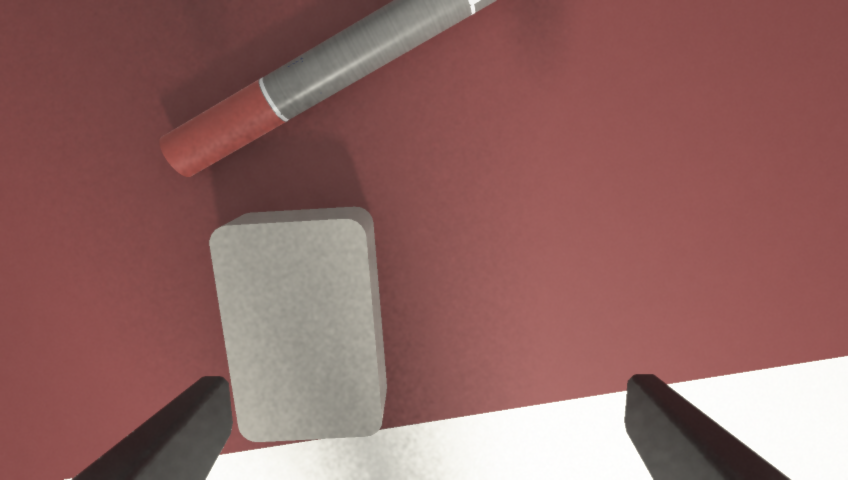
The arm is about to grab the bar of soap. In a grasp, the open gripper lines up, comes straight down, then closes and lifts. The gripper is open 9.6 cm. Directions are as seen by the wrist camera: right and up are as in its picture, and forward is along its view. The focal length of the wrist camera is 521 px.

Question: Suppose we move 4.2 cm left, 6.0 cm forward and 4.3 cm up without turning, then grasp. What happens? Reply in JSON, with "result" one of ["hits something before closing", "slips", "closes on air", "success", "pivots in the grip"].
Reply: {"result": "success"}

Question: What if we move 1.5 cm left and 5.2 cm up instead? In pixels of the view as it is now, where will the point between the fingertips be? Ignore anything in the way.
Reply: (364, 189)

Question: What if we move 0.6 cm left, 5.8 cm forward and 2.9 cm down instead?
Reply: (411, 432)

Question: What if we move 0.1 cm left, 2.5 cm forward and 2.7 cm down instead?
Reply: (423, 469)
